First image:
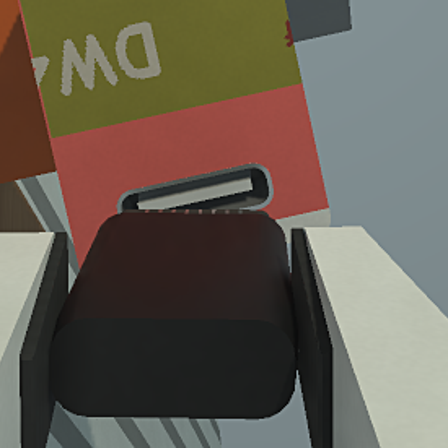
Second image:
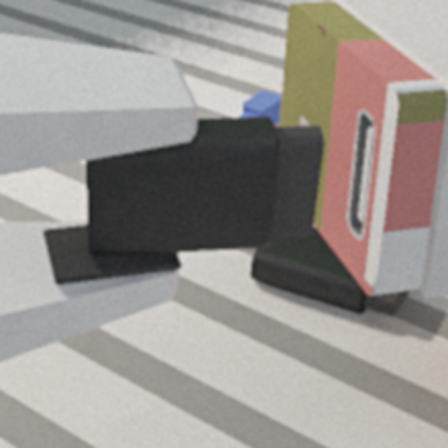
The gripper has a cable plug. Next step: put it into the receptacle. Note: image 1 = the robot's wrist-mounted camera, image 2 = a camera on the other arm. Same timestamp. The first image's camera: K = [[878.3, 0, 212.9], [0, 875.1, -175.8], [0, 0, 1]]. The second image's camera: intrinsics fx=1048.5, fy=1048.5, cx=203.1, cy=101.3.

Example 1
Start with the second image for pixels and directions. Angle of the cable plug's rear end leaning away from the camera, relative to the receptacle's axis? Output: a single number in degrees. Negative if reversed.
9
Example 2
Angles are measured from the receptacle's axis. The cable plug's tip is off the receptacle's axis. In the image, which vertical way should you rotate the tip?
Up
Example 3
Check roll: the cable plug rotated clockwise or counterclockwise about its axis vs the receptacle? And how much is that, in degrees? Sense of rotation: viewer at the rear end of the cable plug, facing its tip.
Clockwise, 12°
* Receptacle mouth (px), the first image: (195, 199)
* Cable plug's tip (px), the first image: (194, 228)
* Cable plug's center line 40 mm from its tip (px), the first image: (172, 361)
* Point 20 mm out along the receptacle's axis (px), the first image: (195, 267)
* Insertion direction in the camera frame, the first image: [-0.02, -0.05, 1.00]
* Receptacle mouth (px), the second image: (361, 175)
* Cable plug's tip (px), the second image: (315, 181)
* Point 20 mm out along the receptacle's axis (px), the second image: (258, 186)
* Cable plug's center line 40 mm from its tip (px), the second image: (94, 191)
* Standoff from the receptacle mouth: 9.1 mm
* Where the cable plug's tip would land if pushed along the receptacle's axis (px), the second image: (361, 176)
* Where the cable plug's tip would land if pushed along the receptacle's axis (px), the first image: (194, 199)
